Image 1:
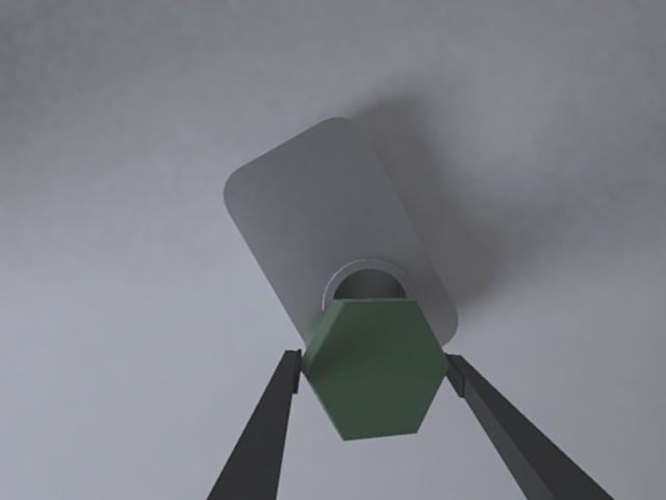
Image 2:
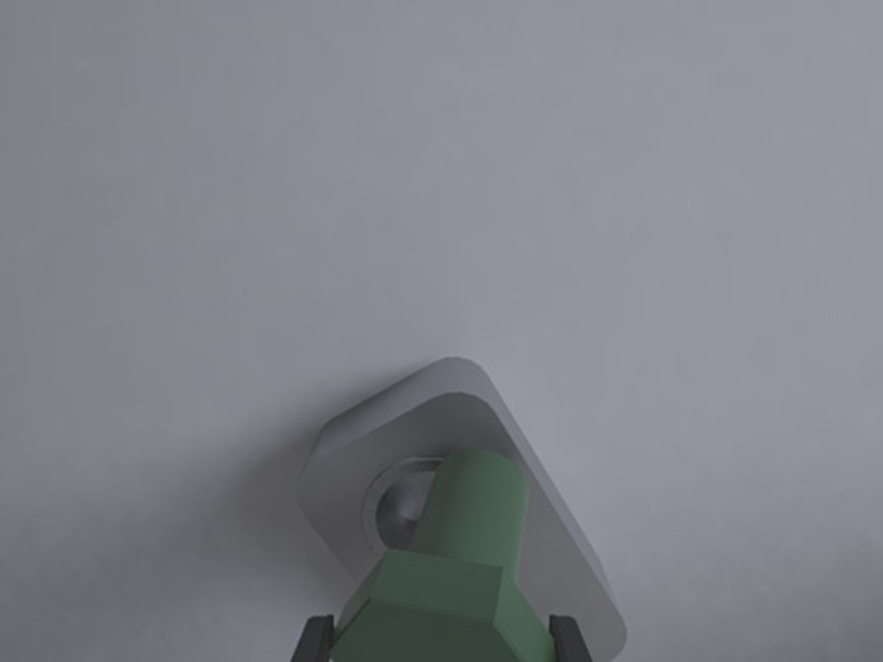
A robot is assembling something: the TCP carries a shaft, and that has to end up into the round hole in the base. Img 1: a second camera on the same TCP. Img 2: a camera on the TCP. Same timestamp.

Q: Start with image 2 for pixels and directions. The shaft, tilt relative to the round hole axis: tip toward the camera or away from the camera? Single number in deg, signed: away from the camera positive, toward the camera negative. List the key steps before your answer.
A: Tip at (481, 486)
30 mm back along its center line: (456, 586)
If it were straight, that would be at (490, 568)
The difference has a component of 20.9 px away from the camera
At about 4.05 px/mm, that's 20.9 / 4.05 = 5.2 mm
Its rear end leans asin(5.2 / 30) = 10° that way, so its tip points toward the camera
Final answer: -10
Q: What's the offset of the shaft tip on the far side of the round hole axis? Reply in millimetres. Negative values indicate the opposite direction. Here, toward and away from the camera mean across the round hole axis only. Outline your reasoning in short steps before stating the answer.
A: Image 2: tip at (481, 486), round hole at (430, 519)
Image 1: tip at (335, 338), round hole at (369, 305)
Let g be the gap along the axis, d the offset away from image 2's camera, and s the offset to the right in image 2
s ≈ 13.5 mm
In image 2 it looks -8.3 mm out along the axis: 0.58 g + 0.81 d - 0.06 s = -8.3
In image 1 it looks 7.5 mm out along the axis: 0.29 g - 0.9 d - 0.32 s = 7.5
Solving: g = 3.7 mm, d = -11.9 mm
Final answer: -11.9
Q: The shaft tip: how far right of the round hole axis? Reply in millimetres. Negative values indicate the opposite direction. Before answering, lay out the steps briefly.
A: Tip at (481, 486), round hole at (430, 519)
Gap along the axis ≈ 3.6 mm
Pushed straight in, it lands at (480, 478)
Its miss has a component of 51.7 px right
Scale that way ≈ 3.83 px/mm
Offset = 51.7 / 3.83 = 13.5 mm
Final answer: 13.5
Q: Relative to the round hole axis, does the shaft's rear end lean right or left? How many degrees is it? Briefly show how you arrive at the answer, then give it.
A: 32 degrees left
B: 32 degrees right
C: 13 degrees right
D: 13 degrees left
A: Tip at (481, 486)
30 mm back along its center line: (456, 586)
If it were straight, that would be at (490, 568)
The difference has a component of 34.4 px left
At about 4.89 px/mm, that's 34.4 / 4.89 = 7.0 mm
Its rear end leans asin(7.0 / 30) = 13° that way, so its tip points right
Final answer: D
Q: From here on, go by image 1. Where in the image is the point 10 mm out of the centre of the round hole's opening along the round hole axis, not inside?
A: (372, 313)
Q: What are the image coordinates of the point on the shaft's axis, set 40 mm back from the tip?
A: (369, 361)
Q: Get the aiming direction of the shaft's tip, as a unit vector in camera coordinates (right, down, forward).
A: [-0.25, 0.03, 0.97]
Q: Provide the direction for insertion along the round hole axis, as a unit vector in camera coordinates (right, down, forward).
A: [-0.01, -0.15, 0.99]
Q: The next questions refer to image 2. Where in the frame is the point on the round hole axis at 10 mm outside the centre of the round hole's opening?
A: (429, 544)
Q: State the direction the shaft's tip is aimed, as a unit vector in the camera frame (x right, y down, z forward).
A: [0.23, -0.46, 0.86]
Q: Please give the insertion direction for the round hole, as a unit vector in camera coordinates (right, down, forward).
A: [0.00, -0.30, 0.96]
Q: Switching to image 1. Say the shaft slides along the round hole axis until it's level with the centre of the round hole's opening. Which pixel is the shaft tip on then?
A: (335, 335)
